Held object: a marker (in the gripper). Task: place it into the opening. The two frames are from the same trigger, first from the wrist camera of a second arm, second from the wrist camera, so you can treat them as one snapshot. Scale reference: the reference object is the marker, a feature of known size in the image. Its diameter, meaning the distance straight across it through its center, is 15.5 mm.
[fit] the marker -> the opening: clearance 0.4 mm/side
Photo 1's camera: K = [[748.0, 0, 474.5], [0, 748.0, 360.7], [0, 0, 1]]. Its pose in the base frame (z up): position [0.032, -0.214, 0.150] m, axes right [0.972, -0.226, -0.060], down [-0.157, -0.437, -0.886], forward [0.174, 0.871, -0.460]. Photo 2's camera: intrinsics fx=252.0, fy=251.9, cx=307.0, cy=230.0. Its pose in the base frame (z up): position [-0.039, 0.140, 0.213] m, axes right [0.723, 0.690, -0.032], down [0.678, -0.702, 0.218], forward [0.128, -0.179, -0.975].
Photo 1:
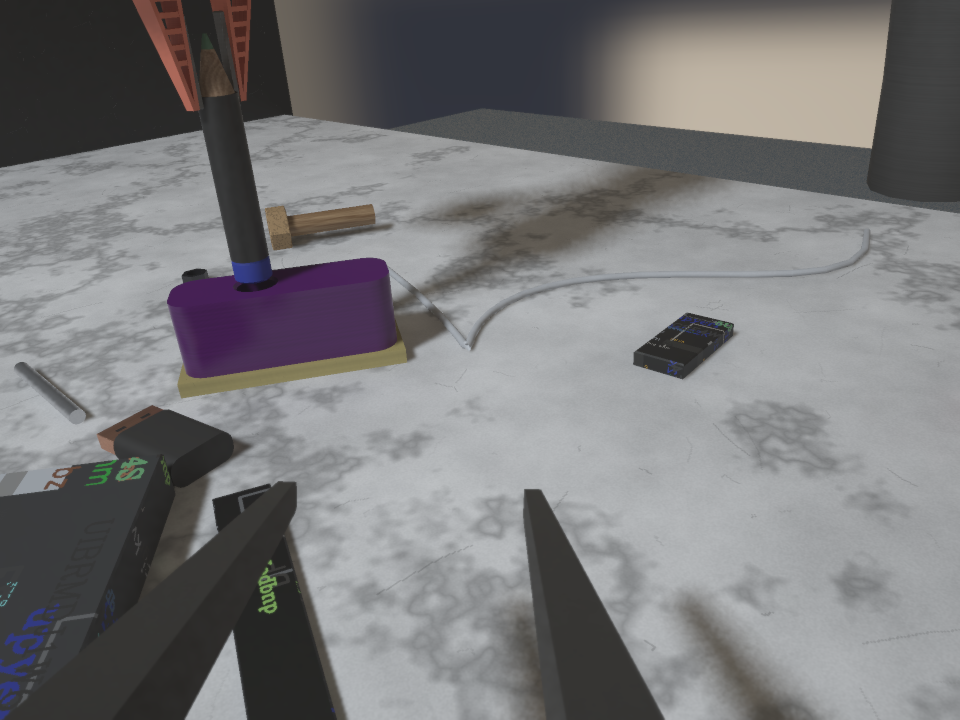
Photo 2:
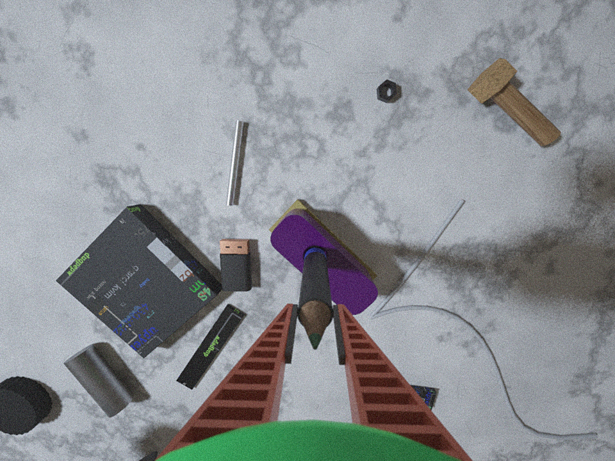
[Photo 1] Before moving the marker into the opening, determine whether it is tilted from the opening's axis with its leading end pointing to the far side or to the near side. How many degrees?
0.3° to the far side

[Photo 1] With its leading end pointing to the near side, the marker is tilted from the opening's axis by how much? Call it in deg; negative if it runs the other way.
-0.3
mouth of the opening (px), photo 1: (255, 283)
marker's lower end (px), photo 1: (254, 278)
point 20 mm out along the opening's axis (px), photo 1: (246, 238)
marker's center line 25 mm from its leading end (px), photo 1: (242, 220)
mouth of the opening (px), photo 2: (315, 256)
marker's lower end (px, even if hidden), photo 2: (315, 257)
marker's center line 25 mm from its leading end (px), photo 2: (315, 271)
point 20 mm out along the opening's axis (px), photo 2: (315, 266)
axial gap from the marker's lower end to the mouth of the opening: 2.5 mm
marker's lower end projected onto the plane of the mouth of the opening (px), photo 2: (315, 256)
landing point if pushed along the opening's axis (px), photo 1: (255, 283)
